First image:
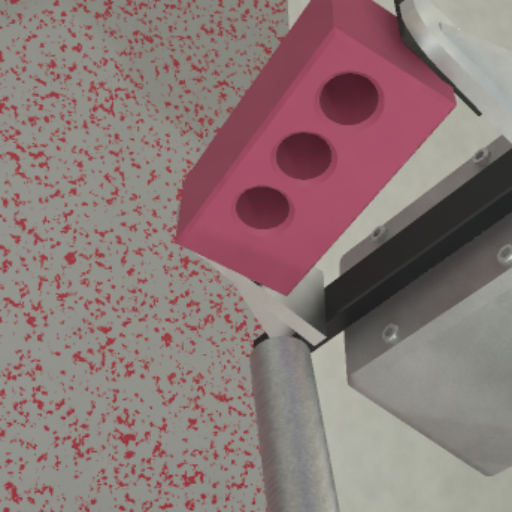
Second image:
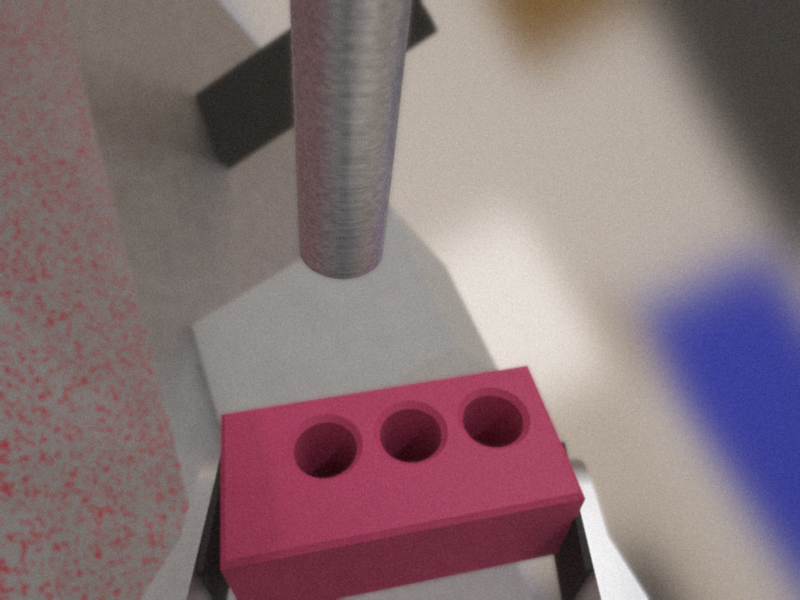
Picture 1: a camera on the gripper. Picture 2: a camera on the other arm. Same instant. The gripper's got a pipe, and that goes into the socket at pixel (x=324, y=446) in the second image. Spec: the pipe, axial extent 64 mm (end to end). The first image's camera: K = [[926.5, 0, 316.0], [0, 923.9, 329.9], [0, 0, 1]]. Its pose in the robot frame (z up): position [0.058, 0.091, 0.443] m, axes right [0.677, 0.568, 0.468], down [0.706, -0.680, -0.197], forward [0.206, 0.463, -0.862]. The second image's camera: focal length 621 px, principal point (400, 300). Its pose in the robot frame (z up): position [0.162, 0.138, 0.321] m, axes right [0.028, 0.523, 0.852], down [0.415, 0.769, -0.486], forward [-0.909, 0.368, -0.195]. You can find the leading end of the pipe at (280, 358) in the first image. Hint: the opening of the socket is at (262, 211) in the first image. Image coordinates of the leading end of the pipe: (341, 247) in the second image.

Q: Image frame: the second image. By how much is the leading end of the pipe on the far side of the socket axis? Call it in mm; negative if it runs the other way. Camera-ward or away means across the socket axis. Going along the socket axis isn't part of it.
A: -1.1
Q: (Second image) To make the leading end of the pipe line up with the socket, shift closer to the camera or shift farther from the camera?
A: Farther
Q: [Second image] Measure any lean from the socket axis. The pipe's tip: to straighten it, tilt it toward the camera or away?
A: Toward, by 5°.
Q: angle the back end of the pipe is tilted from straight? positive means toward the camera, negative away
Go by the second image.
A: +5°
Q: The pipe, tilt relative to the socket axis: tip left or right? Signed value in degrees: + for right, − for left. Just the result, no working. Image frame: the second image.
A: -5
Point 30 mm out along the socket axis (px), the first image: (258, 309)
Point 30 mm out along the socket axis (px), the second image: (307, 334)
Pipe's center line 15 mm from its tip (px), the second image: (345, 146)
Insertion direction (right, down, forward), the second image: [0.00, 0.70, 0.72]
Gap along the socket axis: 46.4 mm
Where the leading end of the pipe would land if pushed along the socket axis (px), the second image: (358, 446)
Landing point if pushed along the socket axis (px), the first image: (282, 195)
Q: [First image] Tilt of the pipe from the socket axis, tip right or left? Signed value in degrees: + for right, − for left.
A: -7
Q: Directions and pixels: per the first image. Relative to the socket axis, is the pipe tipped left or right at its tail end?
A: Right
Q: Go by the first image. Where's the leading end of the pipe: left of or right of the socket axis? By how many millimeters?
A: 4.0 mm right
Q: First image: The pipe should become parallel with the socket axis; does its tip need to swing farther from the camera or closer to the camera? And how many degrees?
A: 1° closer
